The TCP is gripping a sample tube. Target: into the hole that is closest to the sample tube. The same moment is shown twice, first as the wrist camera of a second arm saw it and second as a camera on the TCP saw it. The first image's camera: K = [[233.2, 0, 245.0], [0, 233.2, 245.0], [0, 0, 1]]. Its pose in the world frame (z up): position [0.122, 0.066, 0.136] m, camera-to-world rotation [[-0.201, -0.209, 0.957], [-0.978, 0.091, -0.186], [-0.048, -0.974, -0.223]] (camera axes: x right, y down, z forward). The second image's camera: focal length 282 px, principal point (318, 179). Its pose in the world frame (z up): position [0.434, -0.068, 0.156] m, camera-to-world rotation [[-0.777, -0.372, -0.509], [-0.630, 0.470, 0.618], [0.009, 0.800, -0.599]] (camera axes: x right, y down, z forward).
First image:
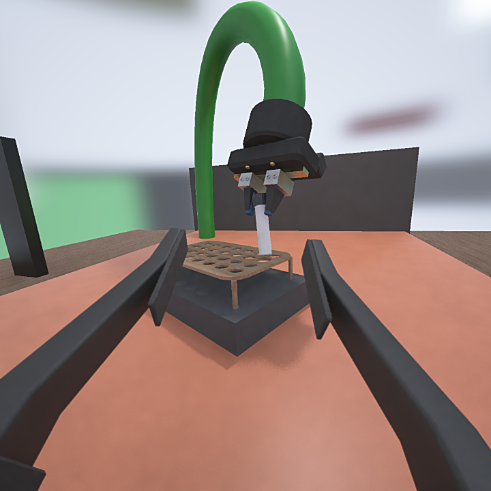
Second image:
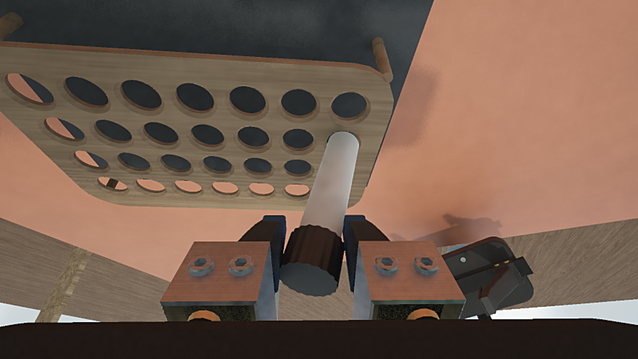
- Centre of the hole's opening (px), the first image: (263, 259)
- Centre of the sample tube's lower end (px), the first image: (265, 255)
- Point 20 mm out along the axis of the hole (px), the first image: (262, 241)
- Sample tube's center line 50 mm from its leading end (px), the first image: (261, 211)
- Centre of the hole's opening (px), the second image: (342, 144)
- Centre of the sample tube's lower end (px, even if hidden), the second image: (343, 143)
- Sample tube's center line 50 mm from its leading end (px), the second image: (321, 228)
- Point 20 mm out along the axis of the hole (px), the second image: (344, 177)
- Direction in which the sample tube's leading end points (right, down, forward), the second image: [0.21, -0.65, 0.73]
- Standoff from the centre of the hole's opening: 4 mm
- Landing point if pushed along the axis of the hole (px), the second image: (343, 137)
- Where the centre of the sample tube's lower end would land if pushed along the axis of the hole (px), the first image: (265, 258)

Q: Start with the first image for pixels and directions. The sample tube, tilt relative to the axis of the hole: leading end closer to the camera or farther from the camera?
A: Closer

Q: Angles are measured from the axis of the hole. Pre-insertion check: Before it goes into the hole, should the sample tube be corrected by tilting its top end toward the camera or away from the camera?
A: Its top end should be tilted 17° toward the camera.

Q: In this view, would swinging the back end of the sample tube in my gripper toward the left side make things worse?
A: Yes

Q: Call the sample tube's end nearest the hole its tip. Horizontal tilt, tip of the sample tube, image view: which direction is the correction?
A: Left

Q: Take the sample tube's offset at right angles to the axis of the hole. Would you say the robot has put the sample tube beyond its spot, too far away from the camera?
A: Yes

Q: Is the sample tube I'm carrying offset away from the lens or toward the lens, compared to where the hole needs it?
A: It's offset away from the lens.

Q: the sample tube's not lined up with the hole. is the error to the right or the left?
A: to the right

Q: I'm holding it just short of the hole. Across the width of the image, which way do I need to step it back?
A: To the left.
